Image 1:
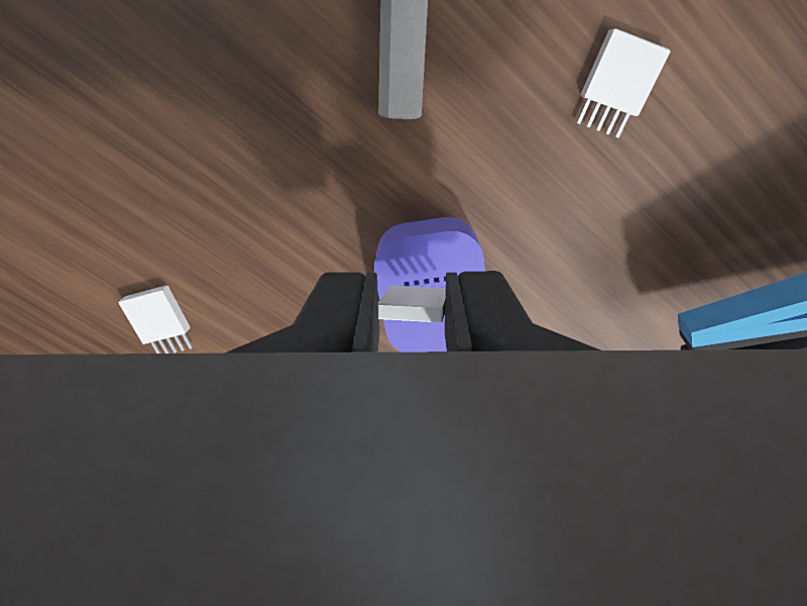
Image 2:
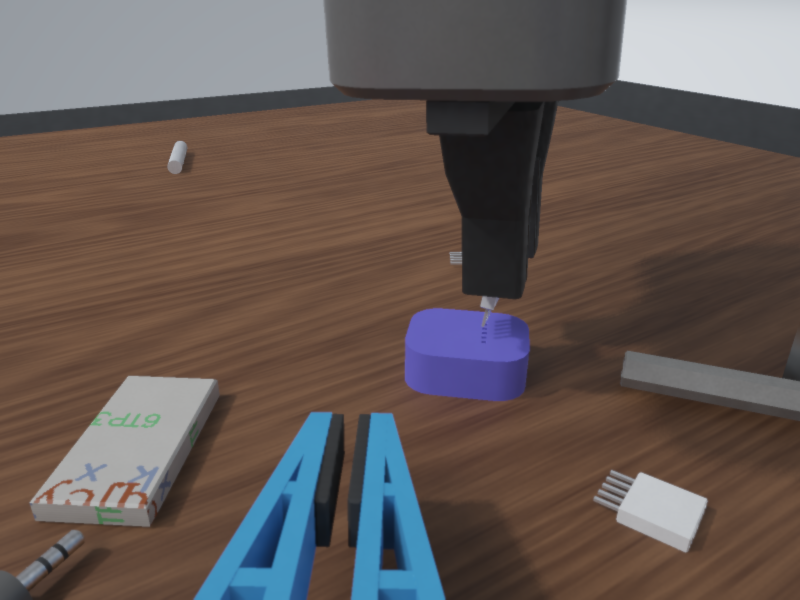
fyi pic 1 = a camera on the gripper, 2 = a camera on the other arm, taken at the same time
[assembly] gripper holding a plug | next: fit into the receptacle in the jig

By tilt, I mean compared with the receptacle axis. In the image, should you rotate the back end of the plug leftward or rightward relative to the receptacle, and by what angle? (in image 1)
Rightward, 8°

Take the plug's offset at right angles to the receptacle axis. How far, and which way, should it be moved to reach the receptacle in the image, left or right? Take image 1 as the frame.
1 mm right

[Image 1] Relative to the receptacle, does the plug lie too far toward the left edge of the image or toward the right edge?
It lies too far toward the left edge.

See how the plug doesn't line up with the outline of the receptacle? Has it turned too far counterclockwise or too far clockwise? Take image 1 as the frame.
clockwise

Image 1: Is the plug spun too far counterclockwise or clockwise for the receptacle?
Clockwise

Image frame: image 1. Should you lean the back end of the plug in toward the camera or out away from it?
away
